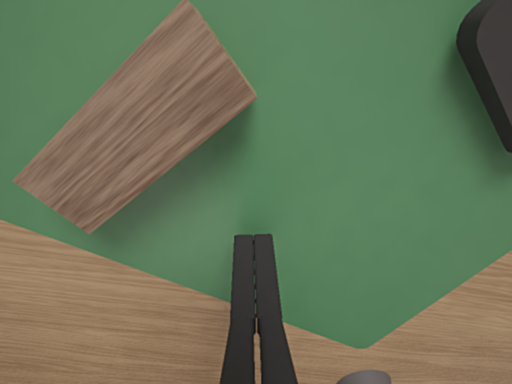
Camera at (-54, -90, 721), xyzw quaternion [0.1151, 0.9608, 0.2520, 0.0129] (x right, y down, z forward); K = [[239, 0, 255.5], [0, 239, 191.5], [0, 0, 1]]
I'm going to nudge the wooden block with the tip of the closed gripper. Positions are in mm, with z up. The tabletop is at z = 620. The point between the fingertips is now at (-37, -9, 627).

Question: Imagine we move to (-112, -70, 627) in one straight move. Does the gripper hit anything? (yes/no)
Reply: no
